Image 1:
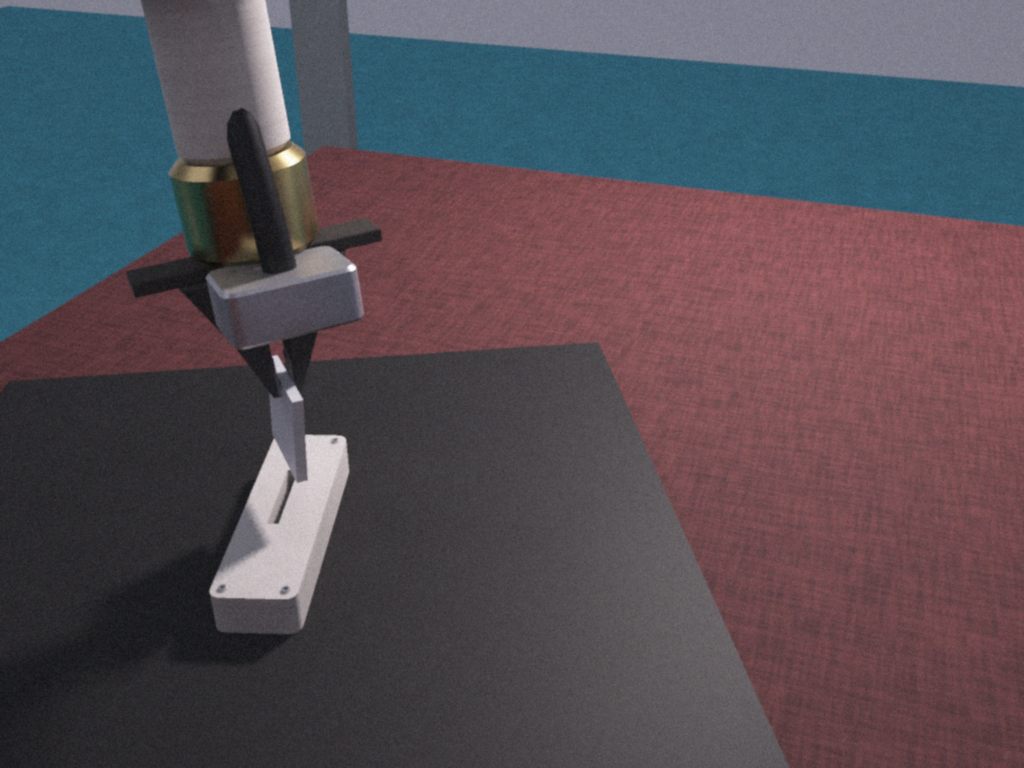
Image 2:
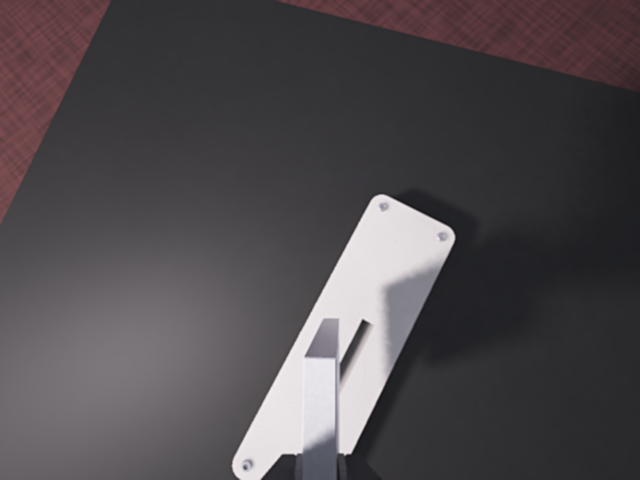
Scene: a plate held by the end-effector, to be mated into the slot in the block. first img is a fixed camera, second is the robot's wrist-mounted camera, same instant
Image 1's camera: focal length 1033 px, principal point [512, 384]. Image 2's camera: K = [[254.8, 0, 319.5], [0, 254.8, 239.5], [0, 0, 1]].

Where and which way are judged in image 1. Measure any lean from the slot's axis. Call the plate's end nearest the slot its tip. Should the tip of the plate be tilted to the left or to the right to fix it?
The tip should be tilted to the right.
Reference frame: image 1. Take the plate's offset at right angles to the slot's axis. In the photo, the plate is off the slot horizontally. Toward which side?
The right side
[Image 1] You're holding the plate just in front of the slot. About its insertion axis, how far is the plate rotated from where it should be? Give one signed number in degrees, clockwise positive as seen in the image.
-28°
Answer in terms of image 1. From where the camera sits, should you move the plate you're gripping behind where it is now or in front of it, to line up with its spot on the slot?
Behind
